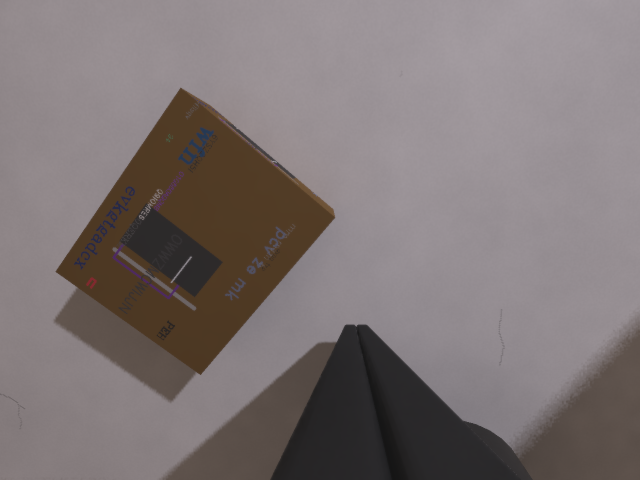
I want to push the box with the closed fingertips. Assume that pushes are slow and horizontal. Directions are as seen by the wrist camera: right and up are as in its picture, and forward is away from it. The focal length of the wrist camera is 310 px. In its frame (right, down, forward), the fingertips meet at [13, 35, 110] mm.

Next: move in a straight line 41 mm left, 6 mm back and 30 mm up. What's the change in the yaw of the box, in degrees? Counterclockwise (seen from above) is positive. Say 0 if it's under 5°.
0
